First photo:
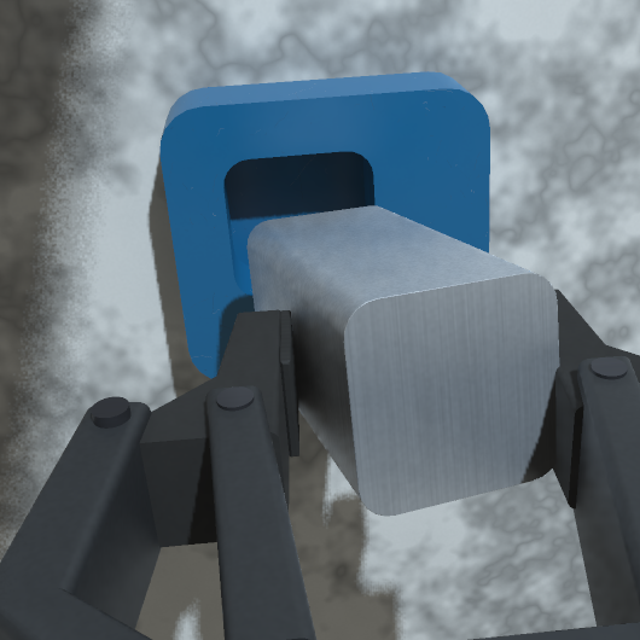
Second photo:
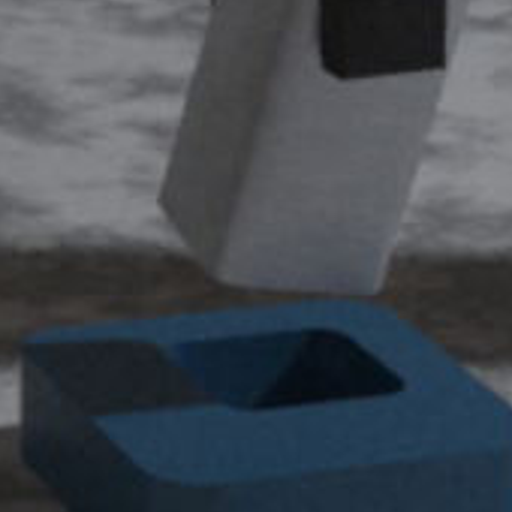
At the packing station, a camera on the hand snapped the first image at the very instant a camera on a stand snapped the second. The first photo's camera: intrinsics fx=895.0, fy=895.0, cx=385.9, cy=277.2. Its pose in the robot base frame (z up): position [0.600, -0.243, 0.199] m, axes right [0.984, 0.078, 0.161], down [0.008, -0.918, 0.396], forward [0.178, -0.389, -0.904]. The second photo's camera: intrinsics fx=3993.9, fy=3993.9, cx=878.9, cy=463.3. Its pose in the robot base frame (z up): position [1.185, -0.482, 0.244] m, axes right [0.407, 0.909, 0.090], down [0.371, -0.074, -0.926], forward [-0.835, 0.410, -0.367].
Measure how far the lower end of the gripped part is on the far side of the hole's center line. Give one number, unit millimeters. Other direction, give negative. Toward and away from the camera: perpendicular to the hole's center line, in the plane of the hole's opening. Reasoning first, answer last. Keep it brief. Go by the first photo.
The first photo: tip at (327, 287), hole at (303, 226)
The second photo: tip at (268, 244), hole at (285, 368)
Let g be the gap along the axis, d the offset away from the first photo's camera, and s the offset to the right in the first photo
s ≈ 2.1 mm
In the first photo it looks 12.5 mm out along the axis: 0.35 g + 0.94 d - 0.01 s = 12.5
In the second photo it looks 19.0 mm out along the axis: 0.94 g - 0.19 d - 0.3 s = 19.0
Solving: g = 21.9 mm, d = 5.2 mm
Answer: 5.2

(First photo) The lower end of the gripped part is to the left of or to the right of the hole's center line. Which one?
right

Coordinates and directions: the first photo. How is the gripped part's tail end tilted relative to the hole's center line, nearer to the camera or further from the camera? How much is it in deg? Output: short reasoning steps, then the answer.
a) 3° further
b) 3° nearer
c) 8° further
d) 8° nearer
Tip at (327, 287)
50 mm back along its center line: (422, 364)
If it were straight, that would be at (363, 428)
The difference has a component of 42.3 px nearer to the camera
At about 5.96 px/mm, that's 42.3 / 5.96 = 7.1 mm
Its tail end leans asin(7.1 / 50) = 8° that way, so its tip points further from the camera
Answer: d

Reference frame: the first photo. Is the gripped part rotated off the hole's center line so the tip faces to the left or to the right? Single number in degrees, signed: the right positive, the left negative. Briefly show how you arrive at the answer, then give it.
Tip at (327, 287)
50 mm back along its center line: (422, 364)
If it were straight, that would be at (363, 428)
The difference has a component of 71.6 px to the right
At about 6.99 px/mm, that's 71.6 / 6.99 = 10.2 mm
Its tail end leans asin(10.2 / 50) = 12° that way, so its tip points to the left
Answer: -12
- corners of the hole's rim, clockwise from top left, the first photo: (220, 161), (372, 149), (378, 285), (236, 300)
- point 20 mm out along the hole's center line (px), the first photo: (311, 261)
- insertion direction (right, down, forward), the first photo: [-0.16, -0.40, 0.90]
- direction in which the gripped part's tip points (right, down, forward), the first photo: [-0.33, -0.21, 0.92]
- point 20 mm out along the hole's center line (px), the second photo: (289, 248)
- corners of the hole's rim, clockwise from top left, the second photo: (153, 345), (336, 325), (418, 391), (229, 414)
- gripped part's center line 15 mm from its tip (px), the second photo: (294, 158)
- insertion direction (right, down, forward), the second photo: [-0.09, 0.93, 0.37]
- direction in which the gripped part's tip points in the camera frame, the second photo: [-0.33, 0.85, 0.41]
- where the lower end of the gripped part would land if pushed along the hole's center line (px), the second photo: (263, 377)
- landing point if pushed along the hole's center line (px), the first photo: (317, 245)

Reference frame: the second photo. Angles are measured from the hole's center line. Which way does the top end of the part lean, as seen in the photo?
Right

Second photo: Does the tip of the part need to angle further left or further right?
Further right
